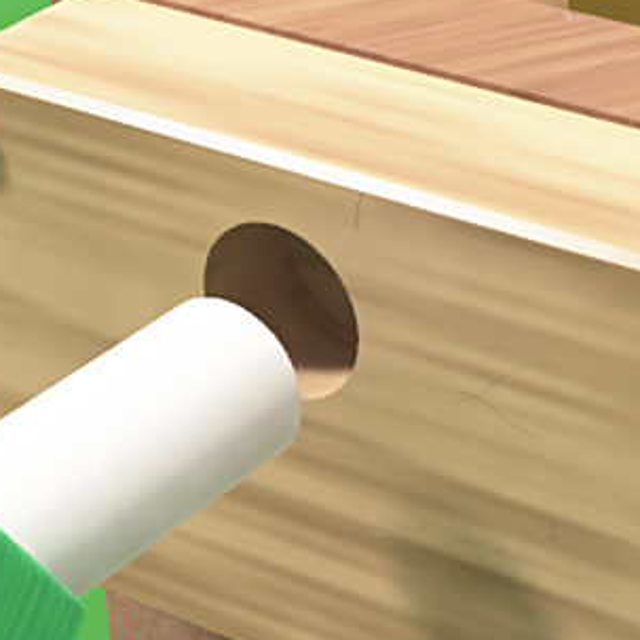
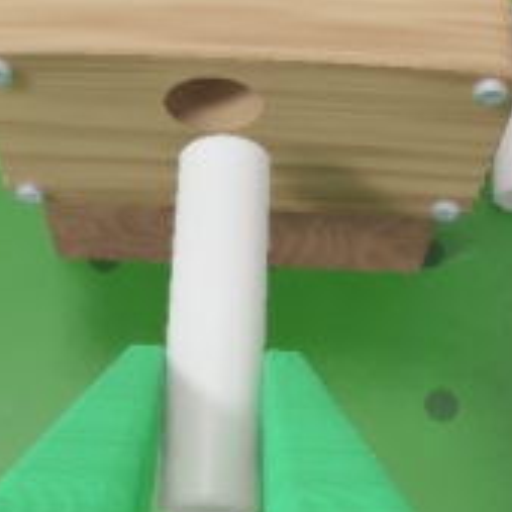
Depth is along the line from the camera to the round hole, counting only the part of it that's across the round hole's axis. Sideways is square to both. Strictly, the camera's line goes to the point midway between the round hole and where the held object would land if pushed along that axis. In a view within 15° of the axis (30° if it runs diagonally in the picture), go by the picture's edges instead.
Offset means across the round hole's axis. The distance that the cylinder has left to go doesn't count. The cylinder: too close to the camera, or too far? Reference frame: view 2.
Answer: Too far

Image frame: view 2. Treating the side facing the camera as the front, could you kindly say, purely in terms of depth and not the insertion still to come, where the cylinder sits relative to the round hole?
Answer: Behind it

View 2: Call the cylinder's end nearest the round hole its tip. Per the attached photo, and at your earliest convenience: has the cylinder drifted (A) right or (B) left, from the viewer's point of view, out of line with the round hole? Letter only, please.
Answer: A

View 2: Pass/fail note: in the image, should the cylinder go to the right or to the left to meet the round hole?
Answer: To the left

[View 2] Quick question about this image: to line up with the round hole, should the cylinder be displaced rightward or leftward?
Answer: It should be displaced leftward.
